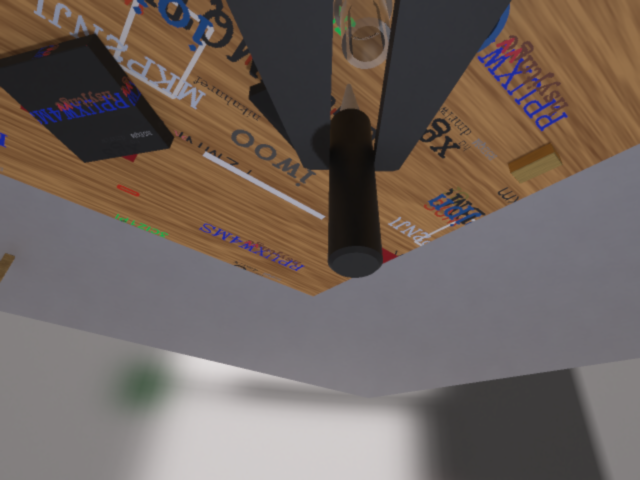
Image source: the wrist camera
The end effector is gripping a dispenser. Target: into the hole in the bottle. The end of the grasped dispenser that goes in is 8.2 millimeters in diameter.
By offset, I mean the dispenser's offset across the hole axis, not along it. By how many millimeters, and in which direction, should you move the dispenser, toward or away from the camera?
7.5 mm toward the camera
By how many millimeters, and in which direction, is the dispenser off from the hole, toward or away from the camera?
7.5 mm away from the camera
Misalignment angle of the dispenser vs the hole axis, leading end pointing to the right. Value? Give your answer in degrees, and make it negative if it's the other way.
+1
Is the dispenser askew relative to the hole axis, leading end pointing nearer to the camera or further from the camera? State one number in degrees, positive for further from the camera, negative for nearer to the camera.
+1
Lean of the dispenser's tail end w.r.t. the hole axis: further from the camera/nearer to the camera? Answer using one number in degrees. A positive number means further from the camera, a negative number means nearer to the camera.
-1
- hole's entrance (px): (367, 44)
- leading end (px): (348, 86)
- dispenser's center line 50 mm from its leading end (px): (352, 195)
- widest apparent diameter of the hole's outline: 37 px
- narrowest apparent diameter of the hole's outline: 34 px
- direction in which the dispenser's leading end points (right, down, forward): [0.01, -0.80, 0.60]
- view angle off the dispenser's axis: 31°
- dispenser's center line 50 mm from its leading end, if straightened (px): (354, 196)
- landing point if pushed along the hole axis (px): (347, 68)
